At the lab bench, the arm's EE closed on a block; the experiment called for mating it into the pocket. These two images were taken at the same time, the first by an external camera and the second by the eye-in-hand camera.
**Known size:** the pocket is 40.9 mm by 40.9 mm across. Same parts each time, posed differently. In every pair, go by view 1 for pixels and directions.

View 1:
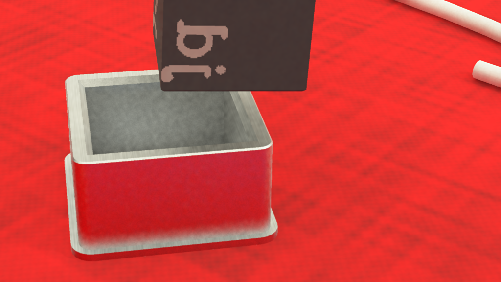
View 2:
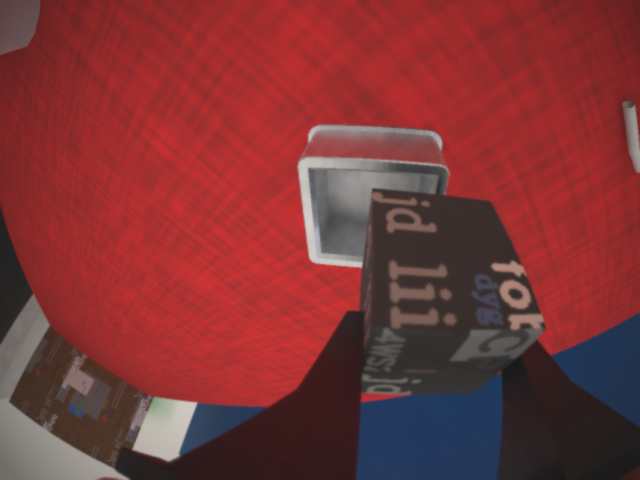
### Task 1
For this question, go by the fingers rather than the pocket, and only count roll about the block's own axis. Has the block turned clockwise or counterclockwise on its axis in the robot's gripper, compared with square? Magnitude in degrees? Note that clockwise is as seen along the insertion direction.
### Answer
1 degree clockwise
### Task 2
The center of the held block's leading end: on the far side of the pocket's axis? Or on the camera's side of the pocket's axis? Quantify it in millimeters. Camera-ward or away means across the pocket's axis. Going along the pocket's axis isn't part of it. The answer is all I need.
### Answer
6 mm to the far side
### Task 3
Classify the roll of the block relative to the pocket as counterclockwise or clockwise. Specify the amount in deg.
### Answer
3 degrees clockwise
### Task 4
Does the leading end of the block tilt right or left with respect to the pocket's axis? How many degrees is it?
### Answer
3 degrees left
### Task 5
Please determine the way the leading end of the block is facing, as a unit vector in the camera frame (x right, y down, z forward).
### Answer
[-0.07, 0.88, 0.48]

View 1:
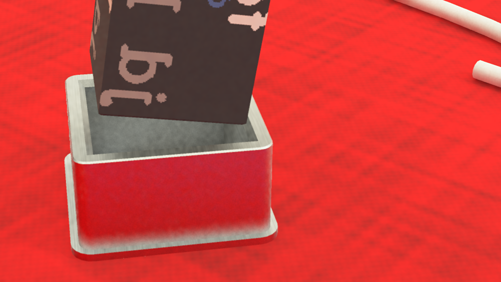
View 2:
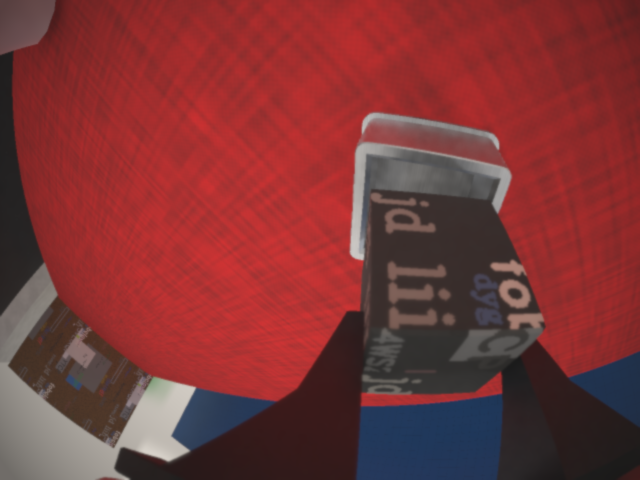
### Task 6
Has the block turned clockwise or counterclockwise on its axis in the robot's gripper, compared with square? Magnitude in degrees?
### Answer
0 degrees
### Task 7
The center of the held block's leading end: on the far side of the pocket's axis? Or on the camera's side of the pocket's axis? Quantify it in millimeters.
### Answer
3 mm to the camera's side
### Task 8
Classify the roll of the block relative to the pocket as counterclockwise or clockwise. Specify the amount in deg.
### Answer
0 degrees
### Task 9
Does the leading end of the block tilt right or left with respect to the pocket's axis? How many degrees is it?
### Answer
9 degrees left
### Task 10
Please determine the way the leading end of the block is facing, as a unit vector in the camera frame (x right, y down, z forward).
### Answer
[-0.18, 0.87, 0.45]

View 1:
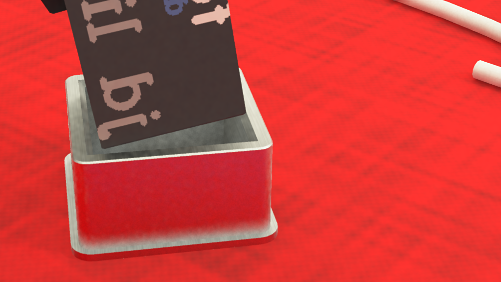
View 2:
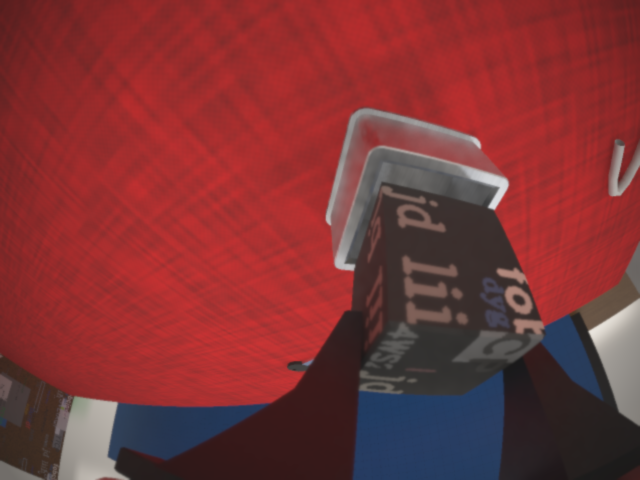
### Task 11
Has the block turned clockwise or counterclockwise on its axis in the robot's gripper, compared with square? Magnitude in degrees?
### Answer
9 degrees clockwise
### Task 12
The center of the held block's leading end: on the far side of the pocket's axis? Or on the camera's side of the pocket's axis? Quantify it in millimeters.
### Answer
2 mm to the camera's side
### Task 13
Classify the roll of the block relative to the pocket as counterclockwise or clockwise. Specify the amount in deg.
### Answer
3 degrees counterclockwise
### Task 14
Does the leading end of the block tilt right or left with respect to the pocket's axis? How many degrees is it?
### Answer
9 degrees right
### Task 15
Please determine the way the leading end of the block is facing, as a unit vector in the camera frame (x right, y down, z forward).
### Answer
[0.14, 0.85, 0.50]

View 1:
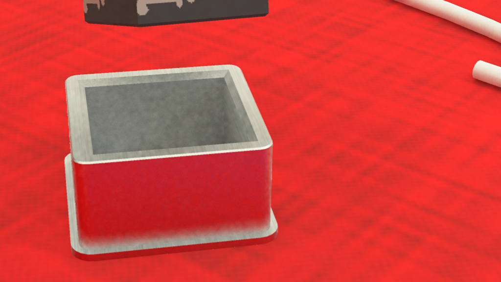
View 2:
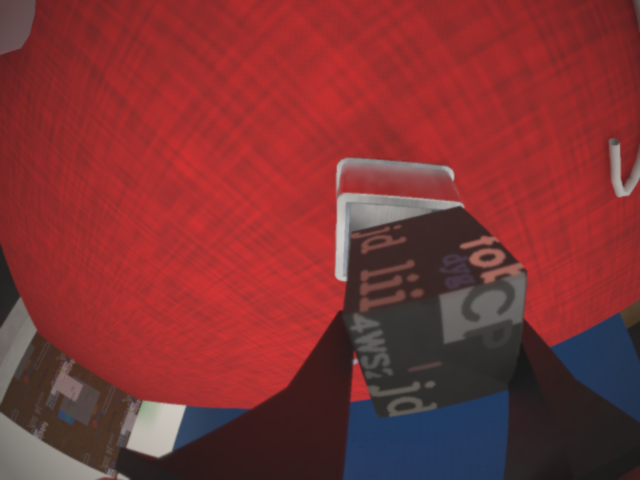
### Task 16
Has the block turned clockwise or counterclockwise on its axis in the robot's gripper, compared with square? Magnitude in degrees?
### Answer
19 degrees counterclockwise
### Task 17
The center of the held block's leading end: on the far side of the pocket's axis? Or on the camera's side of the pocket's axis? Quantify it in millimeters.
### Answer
12 mm to the far side
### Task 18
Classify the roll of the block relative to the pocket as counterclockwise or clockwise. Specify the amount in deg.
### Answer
19 degrees counterclockwise
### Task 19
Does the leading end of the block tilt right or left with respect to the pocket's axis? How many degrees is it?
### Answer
2 degrees right
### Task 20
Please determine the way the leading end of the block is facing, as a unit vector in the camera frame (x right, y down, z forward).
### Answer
[0.06, 0.98, 0.17]

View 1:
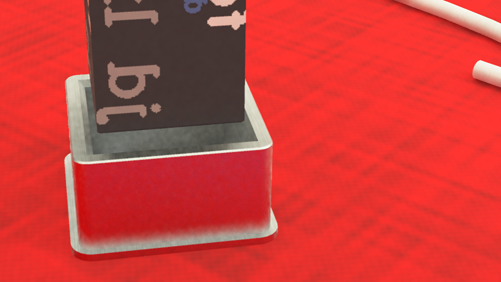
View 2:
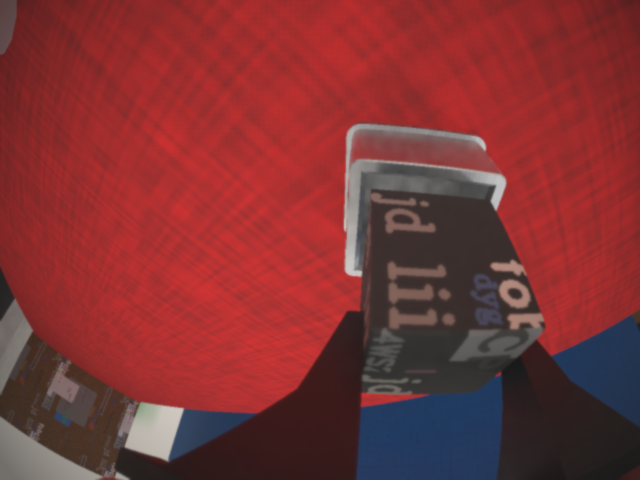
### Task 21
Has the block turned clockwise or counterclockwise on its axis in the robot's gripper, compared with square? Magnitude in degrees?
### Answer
0 degrees
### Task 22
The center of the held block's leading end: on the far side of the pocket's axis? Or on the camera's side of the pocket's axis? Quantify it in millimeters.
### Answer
0 mm
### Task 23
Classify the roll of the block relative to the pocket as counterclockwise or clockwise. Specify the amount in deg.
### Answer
0 degrees
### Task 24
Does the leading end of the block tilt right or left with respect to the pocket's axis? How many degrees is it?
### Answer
0 degrees
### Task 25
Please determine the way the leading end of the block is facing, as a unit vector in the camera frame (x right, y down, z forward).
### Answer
[-0.02, 0.87, 0.49]

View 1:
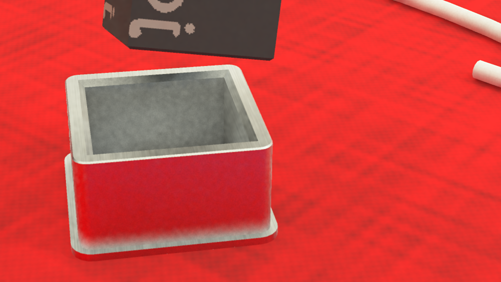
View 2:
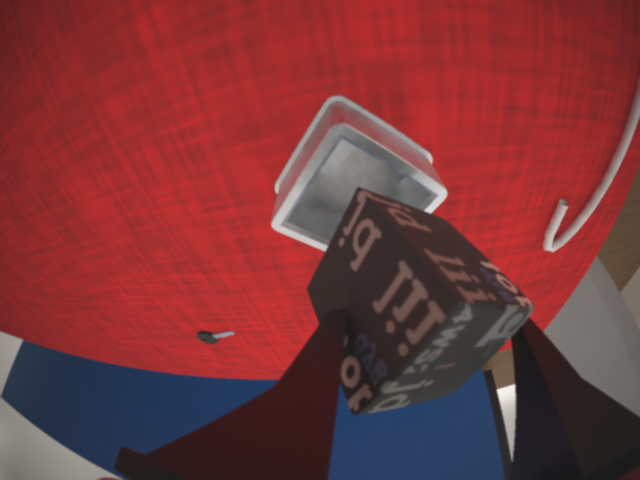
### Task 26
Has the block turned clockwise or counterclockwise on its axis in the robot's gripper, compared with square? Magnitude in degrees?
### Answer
24 degrees clockwise
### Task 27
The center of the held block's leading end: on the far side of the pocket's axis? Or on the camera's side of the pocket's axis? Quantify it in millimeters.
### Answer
1 mm to the far side
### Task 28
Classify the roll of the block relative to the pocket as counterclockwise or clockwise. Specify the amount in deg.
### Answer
5 degrees counterclockwise
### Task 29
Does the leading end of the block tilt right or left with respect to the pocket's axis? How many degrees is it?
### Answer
8 degrees left
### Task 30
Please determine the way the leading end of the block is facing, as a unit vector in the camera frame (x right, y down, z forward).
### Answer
[-0.13, 0.97, 0.20]
